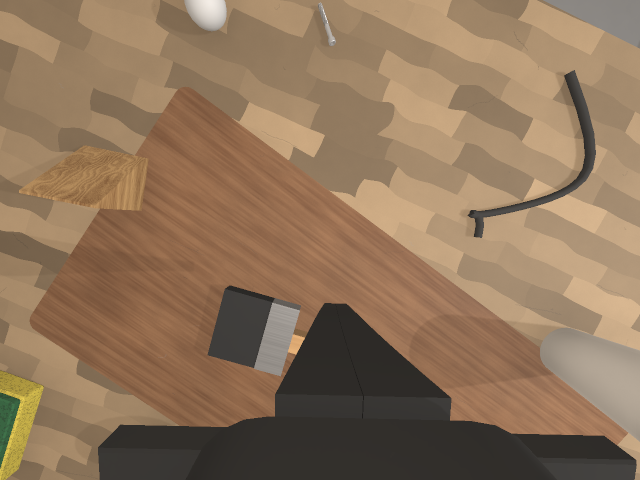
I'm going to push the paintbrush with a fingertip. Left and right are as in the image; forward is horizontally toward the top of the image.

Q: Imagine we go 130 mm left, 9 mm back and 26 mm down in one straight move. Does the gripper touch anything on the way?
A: No
